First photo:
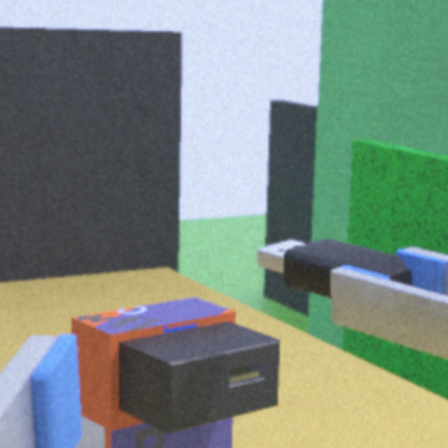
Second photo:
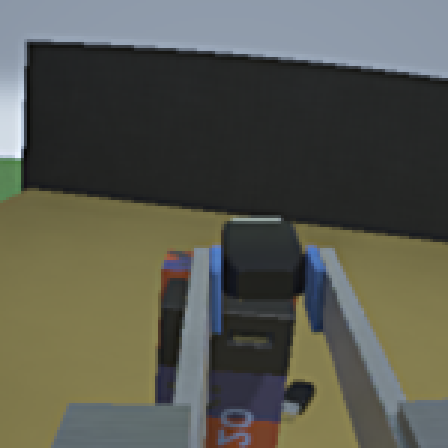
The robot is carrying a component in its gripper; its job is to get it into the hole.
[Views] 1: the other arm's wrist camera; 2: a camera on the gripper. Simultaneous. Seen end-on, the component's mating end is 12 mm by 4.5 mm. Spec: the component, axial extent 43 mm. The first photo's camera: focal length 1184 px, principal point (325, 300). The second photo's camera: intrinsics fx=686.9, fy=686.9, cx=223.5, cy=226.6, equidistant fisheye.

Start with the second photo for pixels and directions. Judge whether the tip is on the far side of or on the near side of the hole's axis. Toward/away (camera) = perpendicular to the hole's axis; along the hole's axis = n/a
near side

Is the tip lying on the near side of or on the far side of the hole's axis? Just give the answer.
near side

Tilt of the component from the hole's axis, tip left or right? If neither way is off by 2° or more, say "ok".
ok

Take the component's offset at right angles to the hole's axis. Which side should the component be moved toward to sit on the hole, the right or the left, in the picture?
left

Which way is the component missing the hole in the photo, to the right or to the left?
It's missing it to the right.

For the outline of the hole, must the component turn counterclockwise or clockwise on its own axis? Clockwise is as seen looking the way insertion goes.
clockwise

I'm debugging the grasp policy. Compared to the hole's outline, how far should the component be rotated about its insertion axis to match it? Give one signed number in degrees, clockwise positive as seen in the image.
5°
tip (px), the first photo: (274, 252)
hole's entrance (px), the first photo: (247, 374)
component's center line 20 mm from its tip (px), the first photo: (329, 267)
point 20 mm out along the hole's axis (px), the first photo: (296, 394)
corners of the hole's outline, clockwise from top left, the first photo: (229, 369), (265, 361), (264, 379), (229, 387)
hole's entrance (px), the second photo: (250, 338)
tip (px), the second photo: (255, 225)
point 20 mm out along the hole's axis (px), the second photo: (251, 371)
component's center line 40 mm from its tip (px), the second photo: (264, 281)
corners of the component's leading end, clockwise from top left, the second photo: (231, 217), (279, 217), (279, 234), (231, 234)
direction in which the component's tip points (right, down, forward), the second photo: [0.00, -0.27, 0.96]
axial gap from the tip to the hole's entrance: 0.0123 m
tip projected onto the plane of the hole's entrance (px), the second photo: (254, 213)
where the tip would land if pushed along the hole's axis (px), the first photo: (244, 244)

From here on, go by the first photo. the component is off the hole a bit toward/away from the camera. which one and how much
toward, 16.3 mm

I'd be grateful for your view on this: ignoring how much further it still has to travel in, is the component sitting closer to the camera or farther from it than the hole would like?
closer

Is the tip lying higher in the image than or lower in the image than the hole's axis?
higher

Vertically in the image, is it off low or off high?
High
